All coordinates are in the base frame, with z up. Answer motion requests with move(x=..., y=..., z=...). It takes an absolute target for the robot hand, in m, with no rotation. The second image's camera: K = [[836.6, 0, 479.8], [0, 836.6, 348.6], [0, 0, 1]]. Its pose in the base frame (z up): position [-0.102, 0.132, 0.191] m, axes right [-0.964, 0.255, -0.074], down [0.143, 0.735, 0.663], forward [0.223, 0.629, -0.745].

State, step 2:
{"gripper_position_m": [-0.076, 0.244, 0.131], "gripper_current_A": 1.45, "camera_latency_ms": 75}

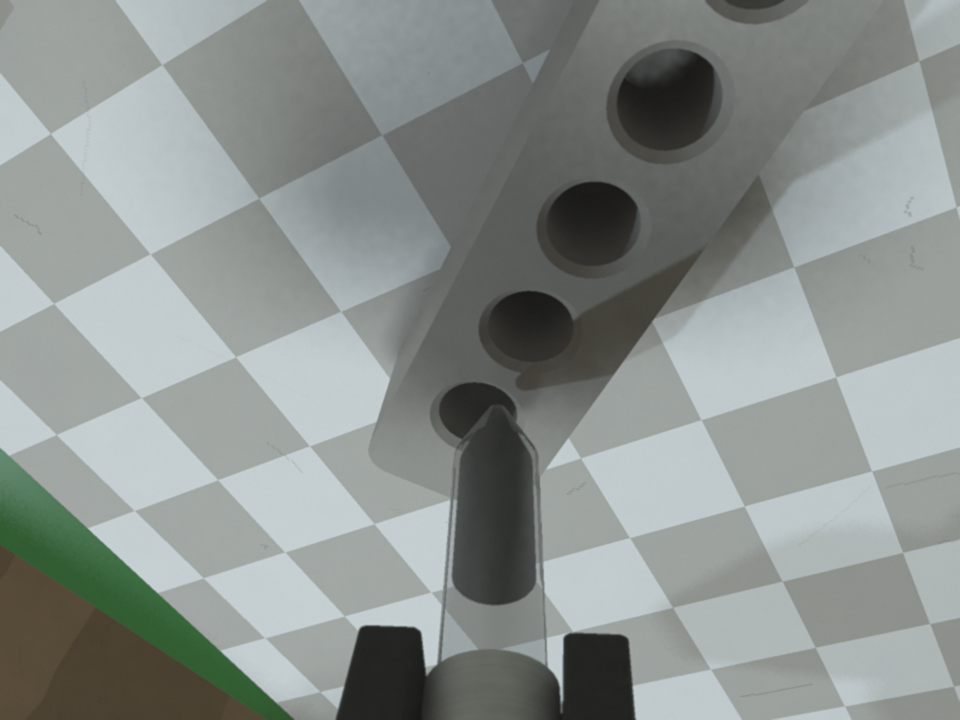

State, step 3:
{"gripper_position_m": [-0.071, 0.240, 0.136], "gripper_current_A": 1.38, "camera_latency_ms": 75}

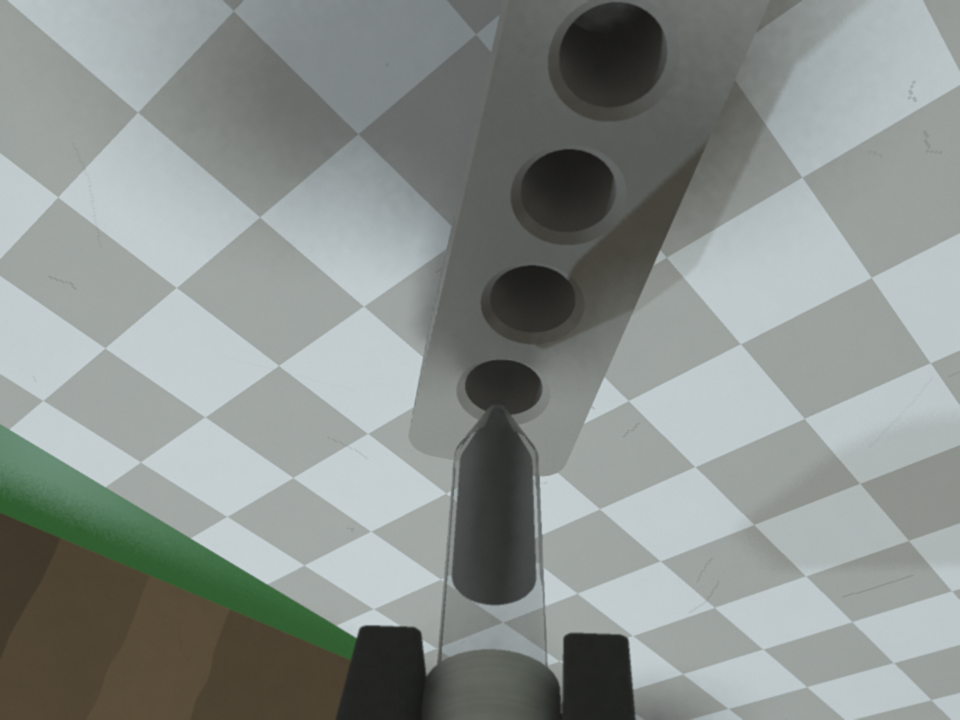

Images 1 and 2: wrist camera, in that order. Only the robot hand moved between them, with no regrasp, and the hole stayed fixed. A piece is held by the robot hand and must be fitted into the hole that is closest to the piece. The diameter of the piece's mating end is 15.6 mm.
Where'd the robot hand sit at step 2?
[-0.076, 0.244, 0.131]
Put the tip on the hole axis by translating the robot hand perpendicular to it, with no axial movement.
move(x=-0.070, y=0.245, z=0.136)
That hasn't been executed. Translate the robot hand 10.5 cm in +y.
move(x=-0.071, y=0.345, z=0.136)
